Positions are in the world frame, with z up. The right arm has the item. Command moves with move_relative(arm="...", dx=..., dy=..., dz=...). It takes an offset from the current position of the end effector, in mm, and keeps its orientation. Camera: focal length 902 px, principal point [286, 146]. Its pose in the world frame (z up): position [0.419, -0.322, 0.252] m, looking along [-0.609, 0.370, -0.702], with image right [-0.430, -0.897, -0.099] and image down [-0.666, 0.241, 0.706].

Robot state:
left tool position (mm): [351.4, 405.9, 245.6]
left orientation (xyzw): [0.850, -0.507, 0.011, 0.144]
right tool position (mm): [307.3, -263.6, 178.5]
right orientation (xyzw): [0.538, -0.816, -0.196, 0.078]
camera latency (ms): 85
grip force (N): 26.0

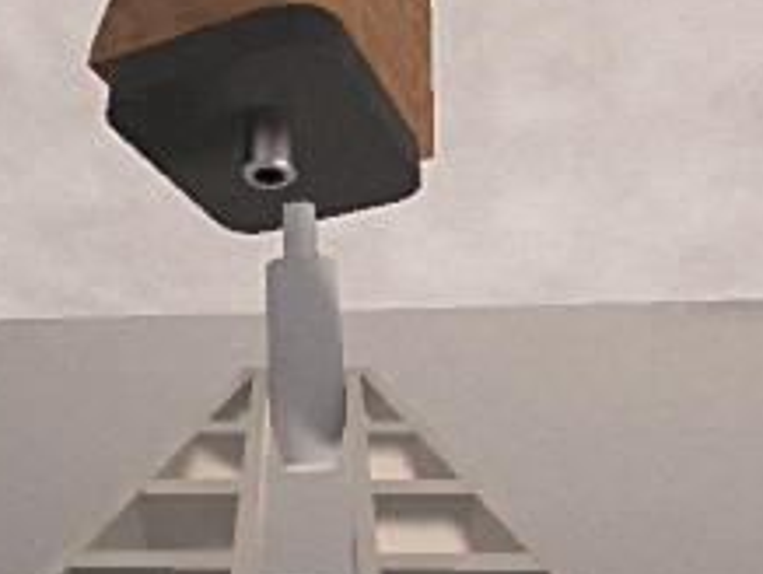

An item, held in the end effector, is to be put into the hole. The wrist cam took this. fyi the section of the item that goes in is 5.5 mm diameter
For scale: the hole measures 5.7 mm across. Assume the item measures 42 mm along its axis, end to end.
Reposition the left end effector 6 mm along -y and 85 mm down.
move_relative(arm="left", dx=0.0, dy=-6.0, dz=-85.0)
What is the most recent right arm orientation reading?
[0.538, -0.816, -0.196, 0.078]
